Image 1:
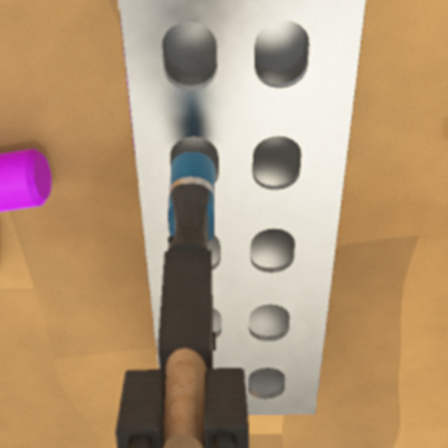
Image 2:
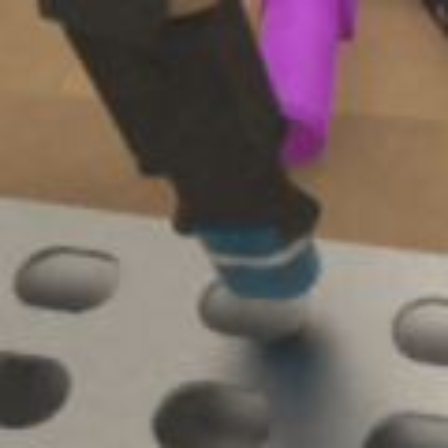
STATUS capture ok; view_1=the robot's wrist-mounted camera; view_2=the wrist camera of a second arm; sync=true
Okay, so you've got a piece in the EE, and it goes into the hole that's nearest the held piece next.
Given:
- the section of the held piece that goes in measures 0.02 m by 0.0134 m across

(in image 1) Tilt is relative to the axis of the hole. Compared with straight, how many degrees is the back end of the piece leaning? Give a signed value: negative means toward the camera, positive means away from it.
+8°

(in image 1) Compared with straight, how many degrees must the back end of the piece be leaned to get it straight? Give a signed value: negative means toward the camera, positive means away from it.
-8°

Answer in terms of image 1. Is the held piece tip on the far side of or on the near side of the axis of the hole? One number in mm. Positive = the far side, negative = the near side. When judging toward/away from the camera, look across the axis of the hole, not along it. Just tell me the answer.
-5.8

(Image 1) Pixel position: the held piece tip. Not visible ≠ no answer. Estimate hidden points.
(193, 173)

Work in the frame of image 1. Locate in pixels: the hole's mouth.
(194, 165)

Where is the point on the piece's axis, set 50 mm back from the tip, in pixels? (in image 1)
(188, 323)

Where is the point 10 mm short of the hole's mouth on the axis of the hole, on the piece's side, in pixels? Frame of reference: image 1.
(193, 185)

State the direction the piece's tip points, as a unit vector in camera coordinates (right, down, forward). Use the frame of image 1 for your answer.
[0.00, -0.65, 0.76]

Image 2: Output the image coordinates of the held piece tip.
(272, 273)

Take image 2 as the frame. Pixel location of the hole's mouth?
(253, 304)

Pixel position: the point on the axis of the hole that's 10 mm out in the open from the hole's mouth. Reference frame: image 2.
(244, 274)

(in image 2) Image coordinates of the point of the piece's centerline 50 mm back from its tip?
(178, 68)

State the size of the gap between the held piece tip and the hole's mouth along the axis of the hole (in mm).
11.7 mm

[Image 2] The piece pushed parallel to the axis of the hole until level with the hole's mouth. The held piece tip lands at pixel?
(281, 308)

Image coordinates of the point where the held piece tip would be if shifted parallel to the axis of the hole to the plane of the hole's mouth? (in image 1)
(193, 150)
